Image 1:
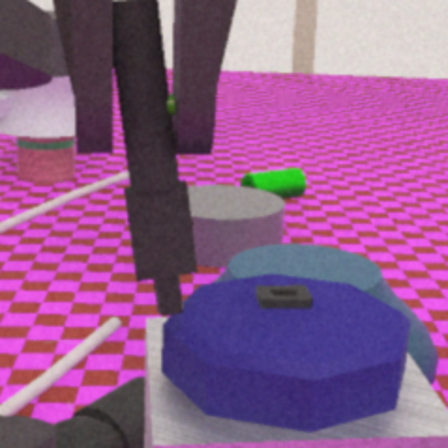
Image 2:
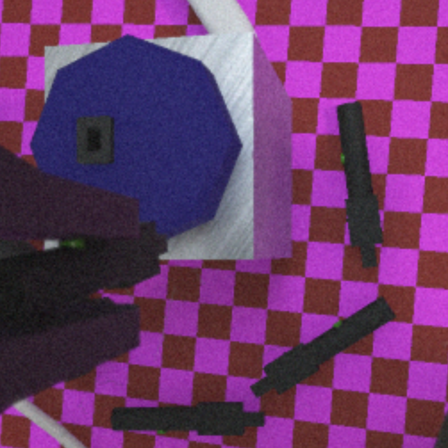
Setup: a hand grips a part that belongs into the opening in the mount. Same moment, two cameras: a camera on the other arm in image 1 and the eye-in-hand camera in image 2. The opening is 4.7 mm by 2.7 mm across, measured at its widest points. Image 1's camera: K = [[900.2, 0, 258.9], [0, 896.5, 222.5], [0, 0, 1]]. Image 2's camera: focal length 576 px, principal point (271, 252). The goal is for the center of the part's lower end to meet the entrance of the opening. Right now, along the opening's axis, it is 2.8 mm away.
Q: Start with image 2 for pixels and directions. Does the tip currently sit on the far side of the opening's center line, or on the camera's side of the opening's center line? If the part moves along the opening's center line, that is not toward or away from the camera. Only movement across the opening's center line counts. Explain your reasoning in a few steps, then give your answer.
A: Image 2: tip at (161, 243), opening at (93, 139)
Image 1: tip at (171, 312), opening at (284, 292)
Let g be the gap along the axis, d the offset away from image 2's camera, and s the offset downward in image 2
s ≈ 15.9 mm
In image 2 it looks -17.4 mm out along the axis: 0.49 g + 0.86 d - 0.12 s = -17.4
In image 1 it looks -4.1 mm out along the axis: 0.93 g + 0.36 d + 0.02 s = -4.1
Solving: g = 2.9 mm, d = -19.6 mm
Answer: camera's side

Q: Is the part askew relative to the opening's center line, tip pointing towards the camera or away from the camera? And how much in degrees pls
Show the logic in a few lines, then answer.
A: Tip at (161, 243)
30 mm back along its center line: (81, 269)
If it were straight, that would be at (78, 239)
The difference has a component of 9.1 px towards the camera
At about 7.0 px/mm, that's 9.1 / 7.0 = 1.3 mm
Its tail end leans asin(1.3 / 30) = 2° that way, so its tip points away from the camera
Answer: away, 2 deg

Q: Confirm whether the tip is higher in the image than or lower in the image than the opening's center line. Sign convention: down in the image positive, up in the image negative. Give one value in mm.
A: 15.9

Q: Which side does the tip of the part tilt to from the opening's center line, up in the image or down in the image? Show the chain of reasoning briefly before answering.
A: Tip at (161, 243)
30 mm back along its center line: (81, 269)
If it were straight, that would be at (78, 239)
The difference has a component of 27.9 px down in the image
At about 7.48 px/mm, that's 27.9 / 7.48 = 3.7 mm
Its tail end leans asin(3.7 / 30) = 7° that way, so its tip points up in the image
Answer: up

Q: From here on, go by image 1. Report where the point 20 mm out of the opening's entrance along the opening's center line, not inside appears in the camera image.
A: (290, 181)

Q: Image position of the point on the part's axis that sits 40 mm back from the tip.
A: (138, 51)

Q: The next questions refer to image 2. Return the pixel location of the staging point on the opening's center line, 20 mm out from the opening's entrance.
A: (32, 114)

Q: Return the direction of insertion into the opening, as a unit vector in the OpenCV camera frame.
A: [0.18, 0.00, 0.98]

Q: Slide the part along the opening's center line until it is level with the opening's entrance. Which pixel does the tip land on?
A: (167, 243)

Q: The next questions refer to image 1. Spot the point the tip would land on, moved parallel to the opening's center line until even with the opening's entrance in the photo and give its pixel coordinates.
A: (170, 328)

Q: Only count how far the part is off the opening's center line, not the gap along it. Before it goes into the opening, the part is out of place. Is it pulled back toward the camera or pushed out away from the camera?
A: Pulled back

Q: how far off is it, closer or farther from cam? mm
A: closer, 17.4 mm
